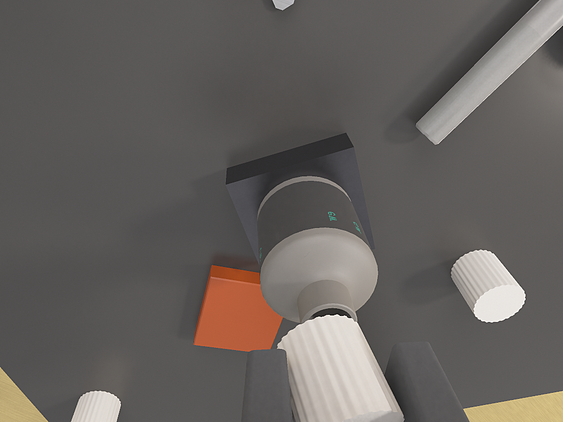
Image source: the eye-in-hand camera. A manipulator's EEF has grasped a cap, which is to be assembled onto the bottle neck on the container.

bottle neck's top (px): (329, 324)
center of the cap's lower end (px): (318, 344)
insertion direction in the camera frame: [-0.08, -0.54, 0.84]
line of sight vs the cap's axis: 58 degrees
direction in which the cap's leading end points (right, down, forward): [-0.26, -0.59, 0.77]
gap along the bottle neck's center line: 0.012 m
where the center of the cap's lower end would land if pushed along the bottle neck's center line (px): (312, 313)
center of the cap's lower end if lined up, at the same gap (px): (336, 356)

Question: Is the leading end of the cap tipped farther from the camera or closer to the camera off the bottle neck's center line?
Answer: closer

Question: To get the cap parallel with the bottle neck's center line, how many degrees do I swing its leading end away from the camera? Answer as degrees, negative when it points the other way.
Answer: 7

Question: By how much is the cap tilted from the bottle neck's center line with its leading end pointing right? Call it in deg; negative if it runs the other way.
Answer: -9

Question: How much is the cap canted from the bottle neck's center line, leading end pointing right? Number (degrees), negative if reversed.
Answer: -9

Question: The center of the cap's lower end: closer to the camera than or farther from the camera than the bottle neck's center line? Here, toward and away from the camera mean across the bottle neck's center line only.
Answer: closer
